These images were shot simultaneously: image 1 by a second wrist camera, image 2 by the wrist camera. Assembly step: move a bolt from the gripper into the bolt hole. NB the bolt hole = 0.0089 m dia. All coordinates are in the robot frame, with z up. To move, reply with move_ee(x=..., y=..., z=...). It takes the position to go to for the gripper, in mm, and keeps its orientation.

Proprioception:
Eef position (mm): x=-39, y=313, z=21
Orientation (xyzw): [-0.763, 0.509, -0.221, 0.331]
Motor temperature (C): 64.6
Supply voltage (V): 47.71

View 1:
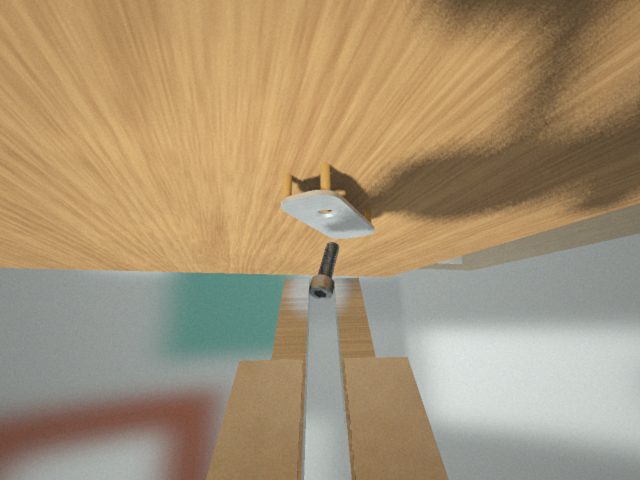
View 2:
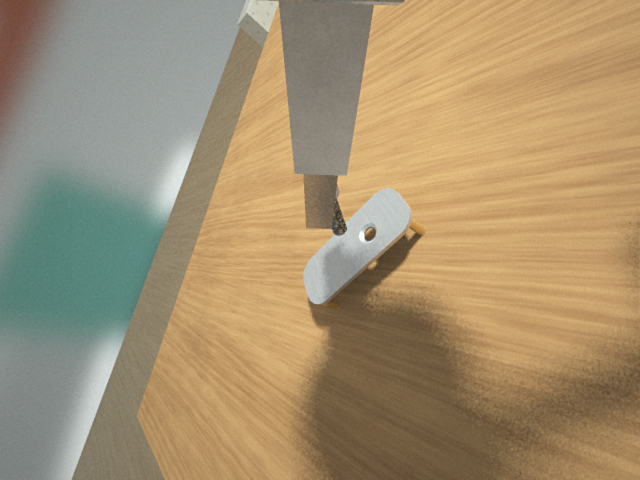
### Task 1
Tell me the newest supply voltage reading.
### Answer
47.71 V
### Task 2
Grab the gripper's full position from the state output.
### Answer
x=-39, y=313, z=21
